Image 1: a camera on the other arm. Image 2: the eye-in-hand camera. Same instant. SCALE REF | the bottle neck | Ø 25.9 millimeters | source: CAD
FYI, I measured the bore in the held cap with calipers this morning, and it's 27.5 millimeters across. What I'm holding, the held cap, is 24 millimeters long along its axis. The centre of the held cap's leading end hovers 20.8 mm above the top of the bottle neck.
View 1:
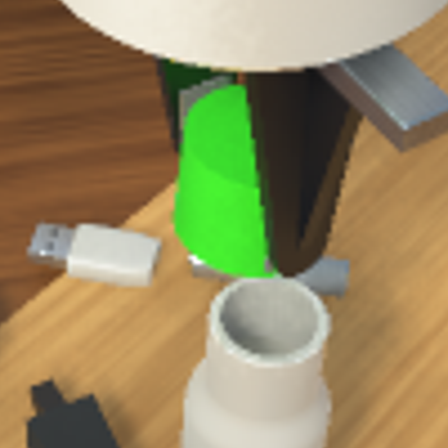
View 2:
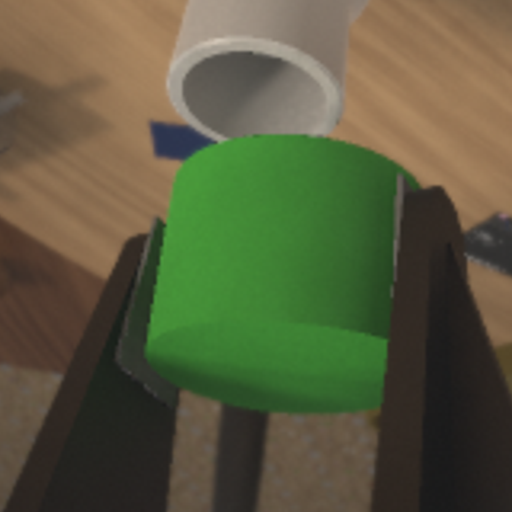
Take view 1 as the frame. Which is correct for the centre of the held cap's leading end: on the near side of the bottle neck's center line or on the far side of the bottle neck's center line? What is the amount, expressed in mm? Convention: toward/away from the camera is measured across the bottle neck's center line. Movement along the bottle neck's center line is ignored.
7 mm to the far side
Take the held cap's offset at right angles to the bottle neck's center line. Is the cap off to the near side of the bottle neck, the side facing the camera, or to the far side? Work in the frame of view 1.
far
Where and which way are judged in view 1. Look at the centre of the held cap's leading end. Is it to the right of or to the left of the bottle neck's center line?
Left
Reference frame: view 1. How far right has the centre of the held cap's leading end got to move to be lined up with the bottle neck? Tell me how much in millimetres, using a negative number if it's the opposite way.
+7
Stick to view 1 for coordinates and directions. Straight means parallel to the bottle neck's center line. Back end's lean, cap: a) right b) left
a
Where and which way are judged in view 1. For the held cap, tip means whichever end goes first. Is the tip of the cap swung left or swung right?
It's swung left.
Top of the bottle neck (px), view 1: (269, 317)
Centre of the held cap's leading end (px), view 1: (248, 223)
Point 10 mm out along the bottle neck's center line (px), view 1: (273, 286)
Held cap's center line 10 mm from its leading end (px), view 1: (255, 188)
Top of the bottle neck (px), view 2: (254, 100)
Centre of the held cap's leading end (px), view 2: (299, 201)
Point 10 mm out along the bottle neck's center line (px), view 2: (245, 153)
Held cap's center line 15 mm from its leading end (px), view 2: (292, 306)
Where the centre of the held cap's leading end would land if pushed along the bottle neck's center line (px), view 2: (311, 82)
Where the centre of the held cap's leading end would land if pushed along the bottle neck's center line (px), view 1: (240, 290)
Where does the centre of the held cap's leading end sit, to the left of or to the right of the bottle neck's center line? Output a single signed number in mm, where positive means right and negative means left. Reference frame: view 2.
+8
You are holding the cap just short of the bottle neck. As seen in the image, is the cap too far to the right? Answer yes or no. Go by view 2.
Yes
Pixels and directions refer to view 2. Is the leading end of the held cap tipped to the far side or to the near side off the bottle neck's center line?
Near side
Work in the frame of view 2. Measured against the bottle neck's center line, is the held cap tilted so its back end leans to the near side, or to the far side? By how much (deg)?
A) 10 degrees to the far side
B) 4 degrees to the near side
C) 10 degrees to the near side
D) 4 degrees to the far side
D
